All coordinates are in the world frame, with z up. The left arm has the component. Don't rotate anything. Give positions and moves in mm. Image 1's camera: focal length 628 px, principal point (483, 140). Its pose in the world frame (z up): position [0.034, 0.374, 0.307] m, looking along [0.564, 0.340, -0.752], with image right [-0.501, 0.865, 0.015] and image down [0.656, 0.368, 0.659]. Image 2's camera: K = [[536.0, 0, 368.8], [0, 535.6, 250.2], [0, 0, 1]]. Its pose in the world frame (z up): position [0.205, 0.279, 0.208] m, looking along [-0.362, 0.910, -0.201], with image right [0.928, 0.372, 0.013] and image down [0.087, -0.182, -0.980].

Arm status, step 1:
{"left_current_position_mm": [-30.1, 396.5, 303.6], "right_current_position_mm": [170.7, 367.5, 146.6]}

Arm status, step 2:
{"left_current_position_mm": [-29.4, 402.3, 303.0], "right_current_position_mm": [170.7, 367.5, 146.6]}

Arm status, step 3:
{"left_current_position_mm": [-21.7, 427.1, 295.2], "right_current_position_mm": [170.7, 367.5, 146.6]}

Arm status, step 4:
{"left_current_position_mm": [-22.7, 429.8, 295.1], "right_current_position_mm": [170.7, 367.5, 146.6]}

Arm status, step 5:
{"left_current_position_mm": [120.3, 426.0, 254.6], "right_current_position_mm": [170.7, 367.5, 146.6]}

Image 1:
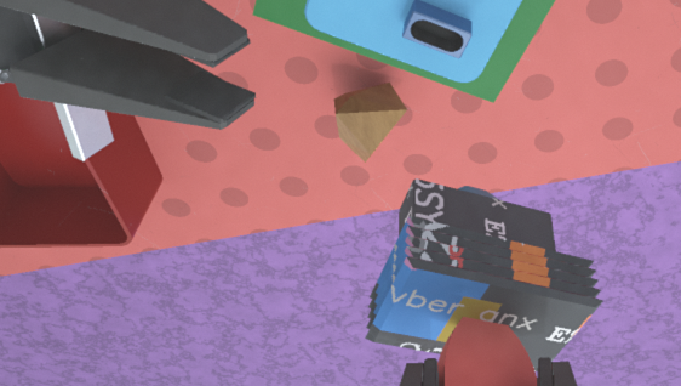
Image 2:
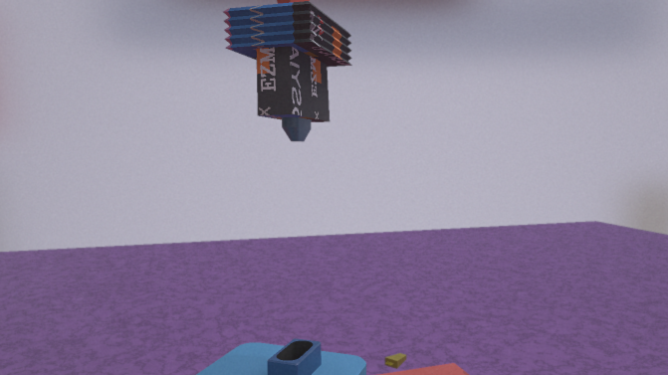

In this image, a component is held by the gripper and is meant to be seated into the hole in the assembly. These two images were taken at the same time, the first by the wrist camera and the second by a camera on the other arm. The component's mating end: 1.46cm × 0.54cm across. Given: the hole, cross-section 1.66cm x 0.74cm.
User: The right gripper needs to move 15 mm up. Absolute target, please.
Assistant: [170.7, 367.5, 161.6]
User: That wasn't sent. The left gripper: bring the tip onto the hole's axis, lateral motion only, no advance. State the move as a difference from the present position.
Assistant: [4.0, -10.3, 0.0]
